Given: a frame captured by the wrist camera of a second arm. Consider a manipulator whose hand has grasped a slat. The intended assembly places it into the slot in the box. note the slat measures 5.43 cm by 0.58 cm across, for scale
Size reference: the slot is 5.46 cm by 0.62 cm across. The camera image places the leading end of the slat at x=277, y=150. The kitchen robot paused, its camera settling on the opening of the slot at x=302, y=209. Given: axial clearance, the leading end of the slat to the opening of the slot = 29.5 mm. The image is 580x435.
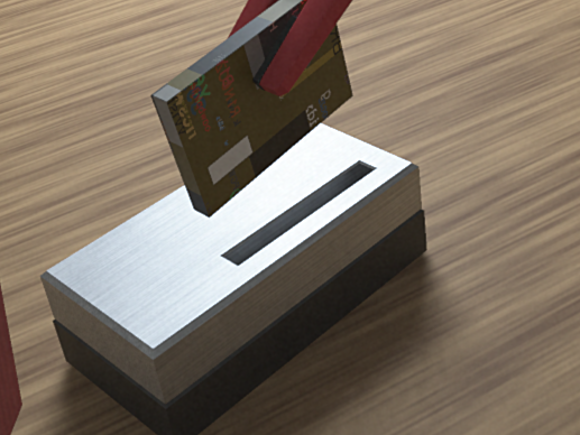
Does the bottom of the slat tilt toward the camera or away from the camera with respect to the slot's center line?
away
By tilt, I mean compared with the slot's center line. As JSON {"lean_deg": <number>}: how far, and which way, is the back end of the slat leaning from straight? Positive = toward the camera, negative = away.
{"lean_deg": 5.0}
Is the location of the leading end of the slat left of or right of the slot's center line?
left
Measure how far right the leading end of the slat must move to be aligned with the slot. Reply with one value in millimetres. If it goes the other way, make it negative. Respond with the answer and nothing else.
4.3
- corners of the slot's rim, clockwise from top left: x=223, y=255, x=359, y=161, x=374, y=168, x=238, y=264
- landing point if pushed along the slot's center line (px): x=291, y=240
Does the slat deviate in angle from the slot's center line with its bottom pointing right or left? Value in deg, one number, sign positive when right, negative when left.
5.8
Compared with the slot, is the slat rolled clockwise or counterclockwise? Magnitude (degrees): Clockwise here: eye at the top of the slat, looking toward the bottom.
counterclockwise, 1.5 deg
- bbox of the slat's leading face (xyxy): [194, 90, 353, 218]
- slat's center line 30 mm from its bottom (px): x=249, y=56
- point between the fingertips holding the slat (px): x=247, y=81
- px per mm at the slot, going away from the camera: 2.1
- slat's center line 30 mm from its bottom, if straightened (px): x=261, y=48
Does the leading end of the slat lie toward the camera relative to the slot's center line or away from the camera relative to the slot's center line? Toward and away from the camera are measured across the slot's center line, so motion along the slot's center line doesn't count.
toward
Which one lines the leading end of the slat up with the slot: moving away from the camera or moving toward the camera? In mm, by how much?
away, 13.0 mm
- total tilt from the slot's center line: 7.6 deg
